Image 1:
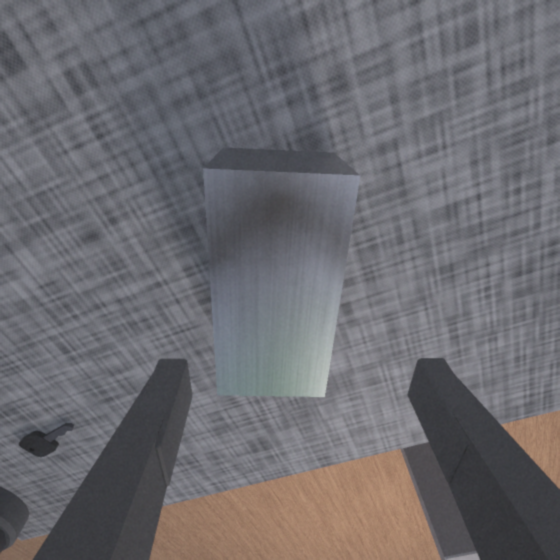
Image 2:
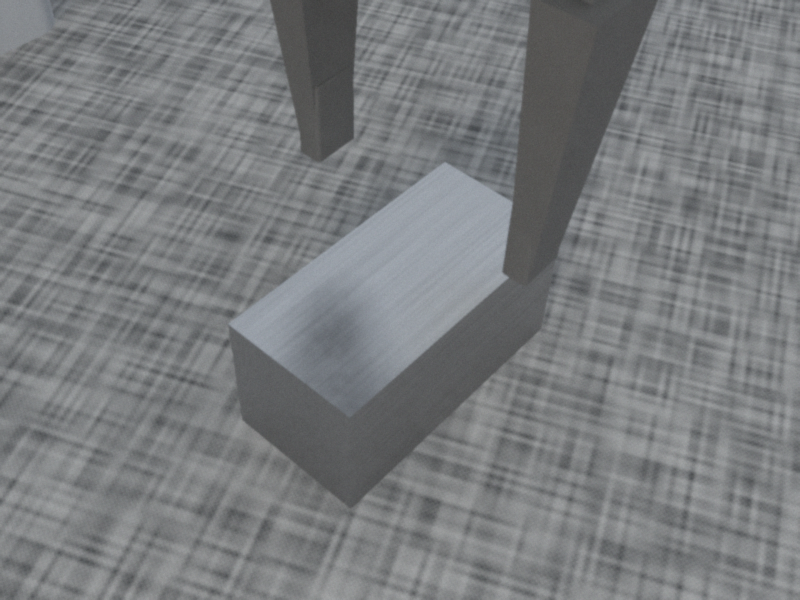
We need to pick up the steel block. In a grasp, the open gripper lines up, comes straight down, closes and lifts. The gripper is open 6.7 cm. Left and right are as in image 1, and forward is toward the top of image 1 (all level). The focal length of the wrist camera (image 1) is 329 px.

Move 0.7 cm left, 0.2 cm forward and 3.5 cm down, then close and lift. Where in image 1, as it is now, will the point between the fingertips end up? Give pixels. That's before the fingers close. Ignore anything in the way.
(276, 308)

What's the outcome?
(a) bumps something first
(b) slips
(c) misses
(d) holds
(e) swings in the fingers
c

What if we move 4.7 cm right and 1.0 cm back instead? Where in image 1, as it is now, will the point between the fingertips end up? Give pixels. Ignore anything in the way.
(446, 397)

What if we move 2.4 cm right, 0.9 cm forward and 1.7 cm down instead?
(369, 318)
